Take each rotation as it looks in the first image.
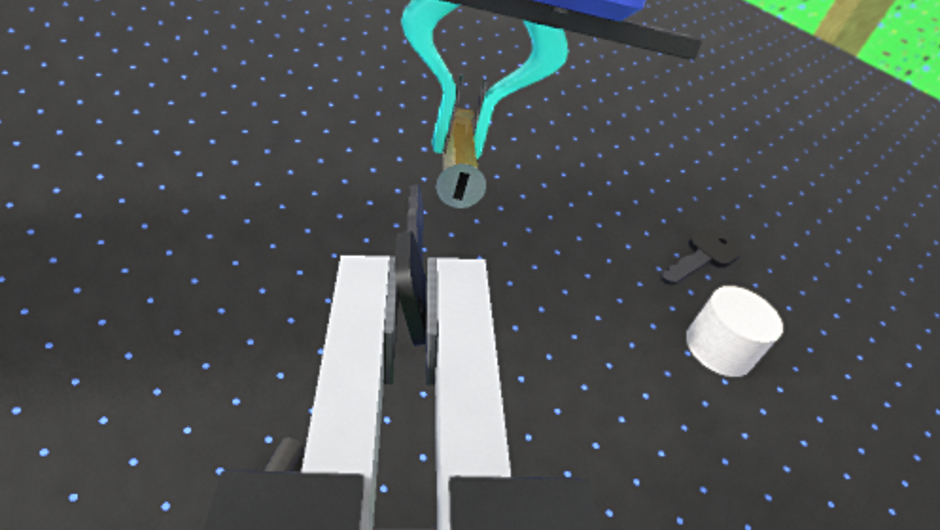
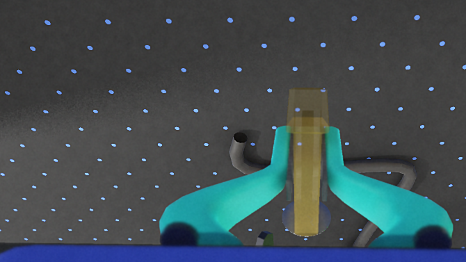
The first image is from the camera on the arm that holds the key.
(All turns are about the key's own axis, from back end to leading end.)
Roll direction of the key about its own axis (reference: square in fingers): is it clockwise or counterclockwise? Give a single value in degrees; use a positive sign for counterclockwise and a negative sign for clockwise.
14
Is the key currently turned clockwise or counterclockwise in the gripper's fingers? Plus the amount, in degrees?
counterclockwise, 14°
